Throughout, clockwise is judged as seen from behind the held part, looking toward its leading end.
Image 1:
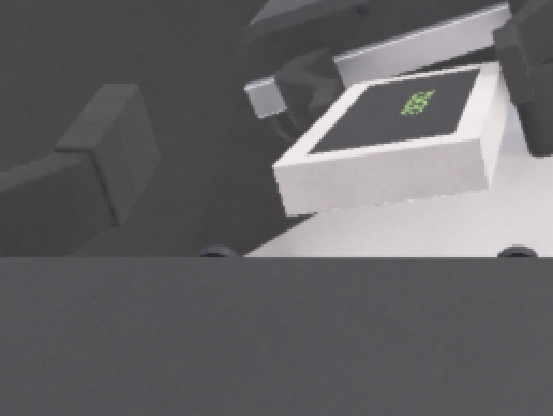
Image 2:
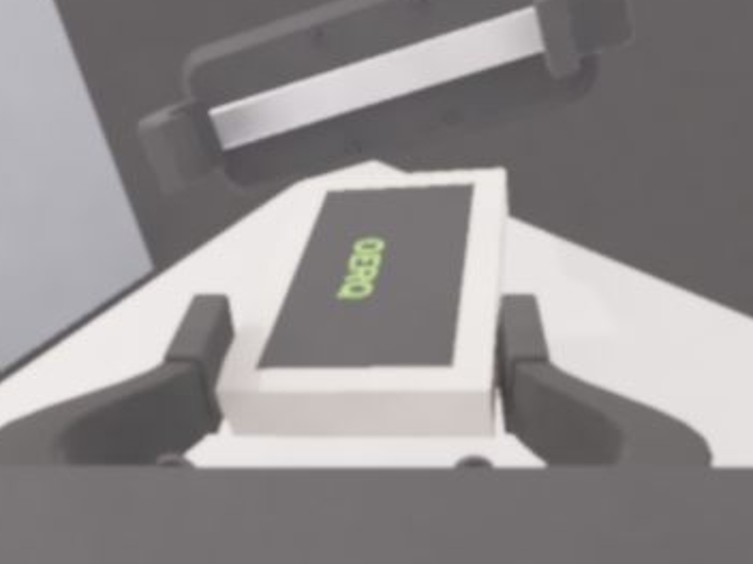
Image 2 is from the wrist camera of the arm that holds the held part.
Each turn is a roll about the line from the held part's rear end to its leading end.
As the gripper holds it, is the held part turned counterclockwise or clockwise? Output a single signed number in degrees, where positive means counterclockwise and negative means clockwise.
7.0

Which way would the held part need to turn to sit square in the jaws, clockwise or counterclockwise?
clockwise

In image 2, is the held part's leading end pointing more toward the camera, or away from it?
away
